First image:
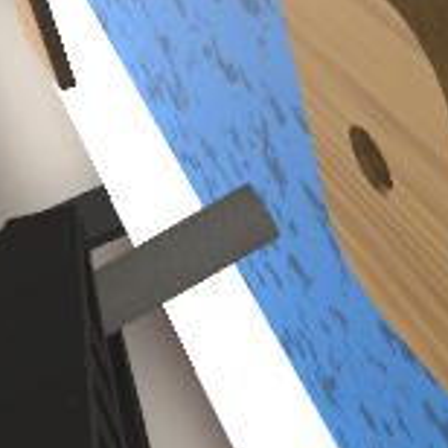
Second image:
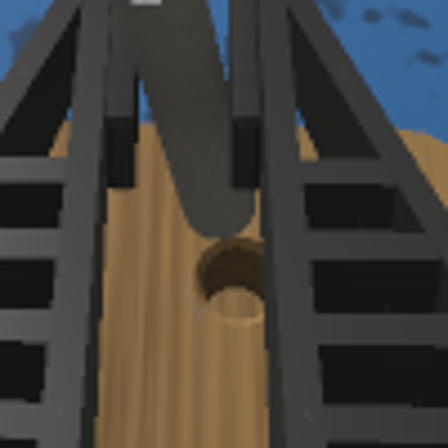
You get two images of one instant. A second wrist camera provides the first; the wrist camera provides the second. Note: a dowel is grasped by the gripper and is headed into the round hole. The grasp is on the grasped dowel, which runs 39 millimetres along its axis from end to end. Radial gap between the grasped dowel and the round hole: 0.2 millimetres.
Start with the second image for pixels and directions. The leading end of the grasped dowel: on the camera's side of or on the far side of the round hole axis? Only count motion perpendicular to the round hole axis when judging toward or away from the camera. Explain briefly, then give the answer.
The second image: tip at (219, 204), round hole at (239, 280)
The first image: tip at (263, 209), round hole at (370, 161)
Let g be the gap along the axis, d the offset away from the second image's camera, and s the offset to the right in the second image
s ≈ -2.1 mm
In the second image it looks 5.8 mm out along the axis: 0.35 g + 0.94 d + 0.02 s = 5.8
In the first image it looks 11.4 mm out along the axis: 0.95 g + 0.21 d - 0.22 s = 11.4
Solving: g = 11.0 mm, d = 2.1 mm
So: Far side

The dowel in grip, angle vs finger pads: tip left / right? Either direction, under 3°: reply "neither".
Right

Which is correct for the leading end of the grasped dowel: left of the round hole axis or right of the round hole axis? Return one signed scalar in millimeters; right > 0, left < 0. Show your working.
Tip at (219, 204), round hole at (239, 280)
Gap along the axis ≈ 11.1 mm
Pushed straight in, it lands at (217, 255)
Its miss has a component of 23.3 px left
Scale that way ≈ 11.26 px/mm
Offset = 23.3 / 11.26 = 2.1 mm
So: -2.1

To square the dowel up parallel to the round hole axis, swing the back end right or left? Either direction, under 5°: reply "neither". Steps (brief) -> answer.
Tip at (219, 204)
30 mm back along its center line: (169, 27)
If it were straight, that would be at (227, 30)
The difference has a component of 58.3 px left
At about 14.25 px/mm, that's 58.3 / 14.25 = 4.1 mm
Its back end leans asin(4.1 / 30) = 8° that way, so its tip points right
So: Right
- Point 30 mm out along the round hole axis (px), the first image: (91, 287)
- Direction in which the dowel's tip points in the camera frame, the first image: [0.87, -0.49, 0.03]
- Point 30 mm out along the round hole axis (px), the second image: (250, 130)
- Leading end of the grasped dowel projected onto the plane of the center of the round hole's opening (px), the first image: (362, 164)
